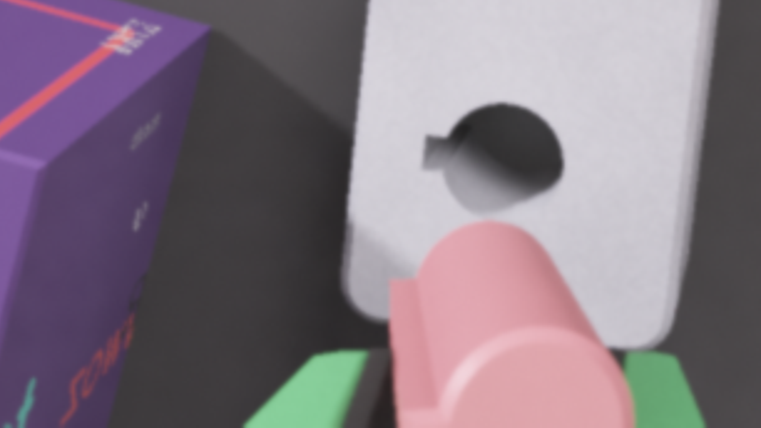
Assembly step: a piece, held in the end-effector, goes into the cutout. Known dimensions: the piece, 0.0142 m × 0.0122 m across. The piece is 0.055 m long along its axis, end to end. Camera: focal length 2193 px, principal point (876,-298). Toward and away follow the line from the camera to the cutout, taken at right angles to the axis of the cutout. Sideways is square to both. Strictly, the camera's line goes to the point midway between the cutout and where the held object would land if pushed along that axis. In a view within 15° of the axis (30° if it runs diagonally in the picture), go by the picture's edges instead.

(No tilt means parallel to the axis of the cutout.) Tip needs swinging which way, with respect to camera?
Toward the camera.

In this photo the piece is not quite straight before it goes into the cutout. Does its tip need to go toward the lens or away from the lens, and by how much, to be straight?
Toward the lens, 17°

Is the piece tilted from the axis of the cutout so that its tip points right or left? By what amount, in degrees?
6 degrees left

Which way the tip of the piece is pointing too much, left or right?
It points too much to the left.

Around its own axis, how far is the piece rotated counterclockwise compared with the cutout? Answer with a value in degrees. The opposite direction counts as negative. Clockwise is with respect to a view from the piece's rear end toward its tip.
+7

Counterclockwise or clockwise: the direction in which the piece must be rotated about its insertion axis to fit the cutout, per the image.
clockwise

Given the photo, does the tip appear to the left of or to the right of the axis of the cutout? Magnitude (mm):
4.2 mm right

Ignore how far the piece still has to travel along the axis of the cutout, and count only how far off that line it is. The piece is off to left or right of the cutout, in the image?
Right

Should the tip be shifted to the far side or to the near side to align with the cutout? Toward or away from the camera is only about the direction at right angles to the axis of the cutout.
far side

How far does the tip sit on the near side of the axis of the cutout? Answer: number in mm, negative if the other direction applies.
+5.6

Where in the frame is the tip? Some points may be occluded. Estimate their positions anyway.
(486,292)

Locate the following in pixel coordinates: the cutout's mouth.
(502,162)

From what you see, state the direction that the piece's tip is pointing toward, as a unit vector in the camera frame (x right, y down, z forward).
[-0.23, 0.10, 0.97]

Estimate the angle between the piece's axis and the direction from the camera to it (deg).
9

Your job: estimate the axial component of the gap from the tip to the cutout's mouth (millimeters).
45.1

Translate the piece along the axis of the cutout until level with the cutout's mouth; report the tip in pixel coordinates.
(561,133)
